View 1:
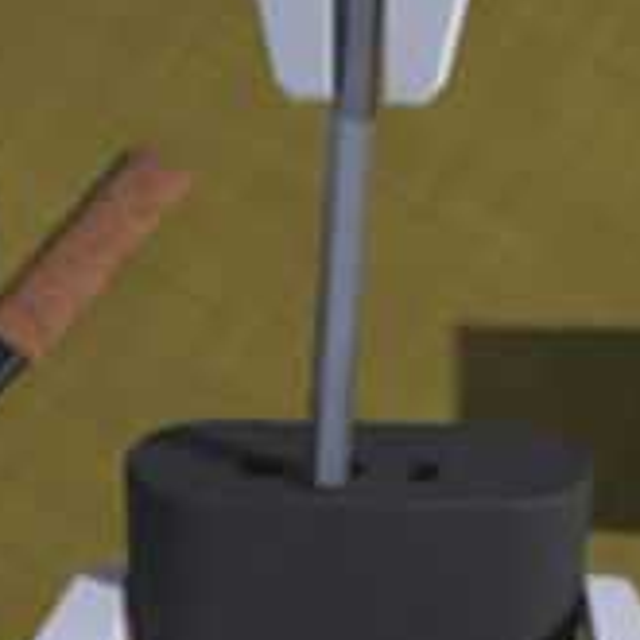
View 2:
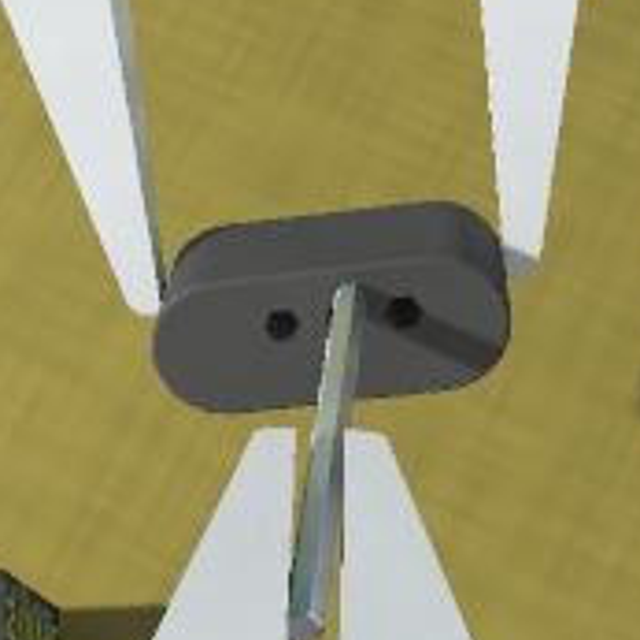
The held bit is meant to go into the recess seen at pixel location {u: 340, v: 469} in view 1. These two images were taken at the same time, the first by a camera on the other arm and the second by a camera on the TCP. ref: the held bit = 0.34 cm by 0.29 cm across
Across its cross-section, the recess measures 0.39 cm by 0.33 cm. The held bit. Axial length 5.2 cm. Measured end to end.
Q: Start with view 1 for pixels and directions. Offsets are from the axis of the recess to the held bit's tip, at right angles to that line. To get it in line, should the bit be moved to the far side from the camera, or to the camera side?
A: To the far side from the camera, 3 mm.
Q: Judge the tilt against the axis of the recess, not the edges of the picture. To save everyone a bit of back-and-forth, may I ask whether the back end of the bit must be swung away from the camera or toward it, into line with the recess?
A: Toward
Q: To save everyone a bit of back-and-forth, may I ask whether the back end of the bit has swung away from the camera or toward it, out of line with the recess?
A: Away
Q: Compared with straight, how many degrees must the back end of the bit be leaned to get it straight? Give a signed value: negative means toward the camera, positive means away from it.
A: -5°
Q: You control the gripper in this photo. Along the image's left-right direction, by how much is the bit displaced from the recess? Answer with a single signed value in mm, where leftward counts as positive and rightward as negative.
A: +1 mm
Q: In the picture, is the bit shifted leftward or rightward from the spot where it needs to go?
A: It's shifted leftward.
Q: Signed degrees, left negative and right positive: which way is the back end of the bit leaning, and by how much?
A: +3°
